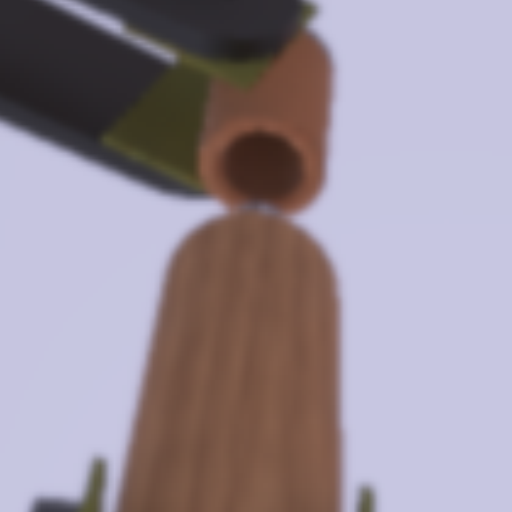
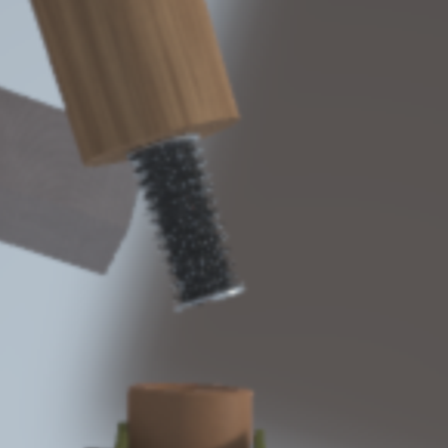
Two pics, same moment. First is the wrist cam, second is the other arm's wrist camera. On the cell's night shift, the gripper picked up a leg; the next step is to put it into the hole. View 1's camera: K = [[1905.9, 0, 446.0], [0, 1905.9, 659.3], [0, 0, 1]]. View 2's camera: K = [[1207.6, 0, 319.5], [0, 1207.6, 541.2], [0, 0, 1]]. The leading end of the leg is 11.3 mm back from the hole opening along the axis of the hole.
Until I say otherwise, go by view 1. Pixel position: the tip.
[256, 239]
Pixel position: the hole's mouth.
[262, 170]
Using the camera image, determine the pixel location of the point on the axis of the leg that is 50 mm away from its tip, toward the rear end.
[241, 397]
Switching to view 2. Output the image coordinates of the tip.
[210, 300]
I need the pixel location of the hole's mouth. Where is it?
[190, 387]
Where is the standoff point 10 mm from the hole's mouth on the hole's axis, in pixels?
[192, 309]
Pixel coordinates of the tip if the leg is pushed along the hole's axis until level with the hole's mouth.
[208, 387]
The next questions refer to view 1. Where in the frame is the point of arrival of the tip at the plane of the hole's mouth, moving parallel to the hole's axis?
[263, 186]
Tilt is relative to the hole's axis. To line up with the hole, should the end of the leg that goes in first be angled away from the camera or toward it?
toward
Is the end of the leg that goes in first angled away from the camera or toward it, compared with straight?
away
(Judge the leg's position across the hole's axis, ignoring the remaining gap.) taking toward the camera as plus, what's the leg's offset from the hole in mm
-2.3 mm
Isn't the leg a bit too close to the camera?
No
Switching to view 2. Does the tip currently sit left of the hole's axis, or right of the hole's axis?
right
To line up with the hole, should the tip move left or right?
left
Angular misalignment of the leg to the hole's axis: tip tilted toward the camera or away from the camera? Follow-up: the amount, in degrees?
away, 2°
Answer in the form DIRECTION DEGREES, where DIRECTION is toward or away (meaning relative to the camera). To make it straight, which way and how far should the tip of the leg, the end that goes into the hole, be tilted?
toward 2
